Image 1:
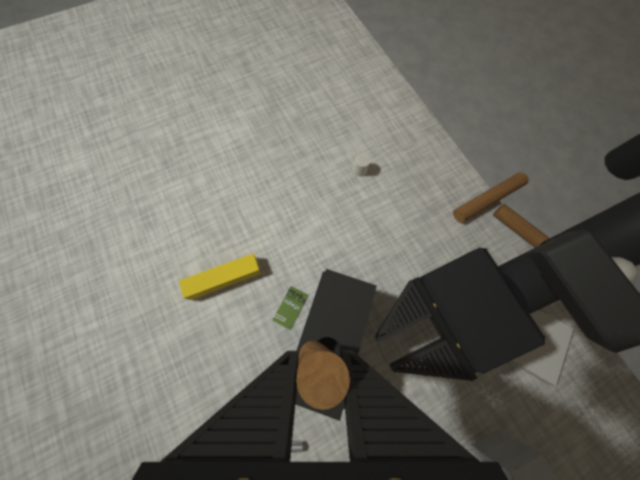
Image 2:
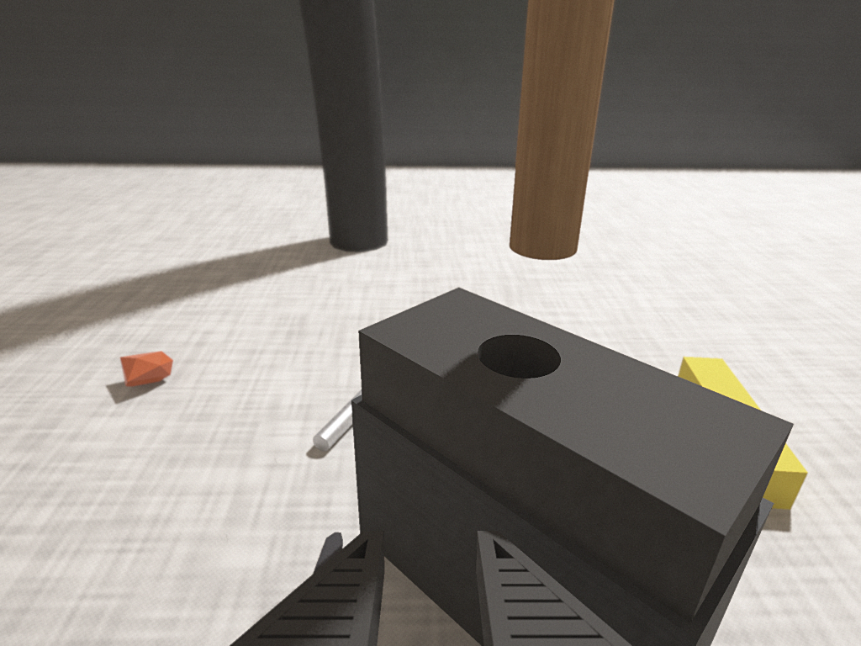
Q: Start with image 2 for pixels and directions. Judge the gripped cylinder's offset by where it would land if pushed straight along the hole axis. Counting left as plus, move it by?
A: 3.0 mm

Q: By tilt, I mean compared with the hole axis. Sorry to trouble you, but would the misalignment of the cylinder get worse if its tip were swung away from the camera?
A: Yes

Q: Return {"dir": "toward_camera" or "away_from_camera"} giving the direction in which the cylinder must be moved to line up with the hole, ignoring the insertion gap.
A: {"dir": "toward_camera"}

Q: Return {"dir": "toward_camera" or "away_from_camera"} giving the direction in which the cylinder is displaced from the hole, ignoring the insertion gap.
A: {"dir": "away_from_camera"}

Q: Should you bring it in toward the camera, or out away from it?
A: In toward the camera
